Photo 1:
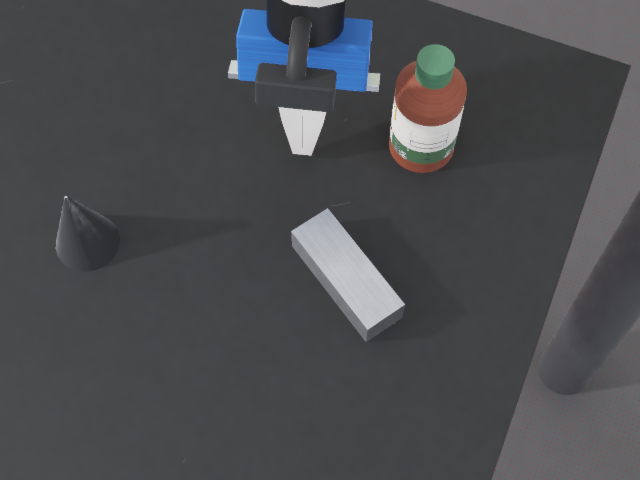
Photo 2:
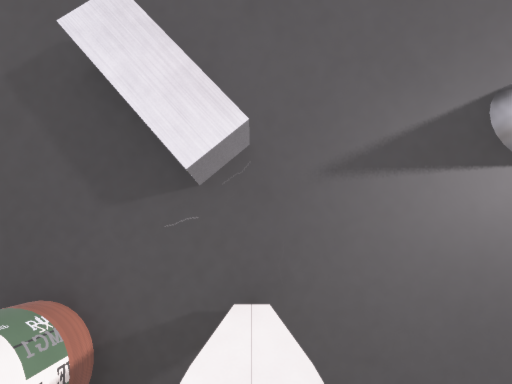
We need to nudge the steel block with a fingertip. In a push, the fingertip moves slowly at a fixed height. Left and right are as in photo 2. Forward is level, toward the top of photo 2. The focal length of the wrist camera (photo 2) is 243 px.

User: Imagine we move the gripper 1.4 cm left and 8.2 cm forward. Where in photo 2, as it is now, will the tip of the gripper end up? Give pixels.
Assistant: (225, 139)

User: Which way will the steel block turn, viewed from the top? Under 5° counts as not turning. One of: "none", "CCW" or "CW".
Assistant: CCW
